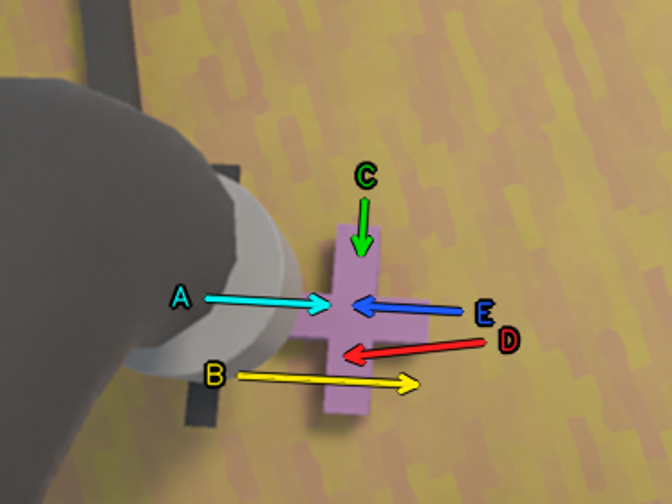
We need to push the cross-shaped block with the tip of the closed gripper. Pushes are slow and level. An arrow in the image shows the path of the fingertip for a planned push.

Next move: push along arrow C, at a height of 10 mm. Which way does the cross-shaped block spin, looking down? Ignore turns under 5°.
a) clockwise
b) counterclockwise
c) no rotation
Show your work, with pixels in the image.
The push goes from (364, 201) to (361, 253).
In the image, it goes mostly down.
The center of mass is at (354, 319).
The push's line passes through the center of mass.
Pushing down, through the center of mass, slides it with almost no turn.
Answer: c
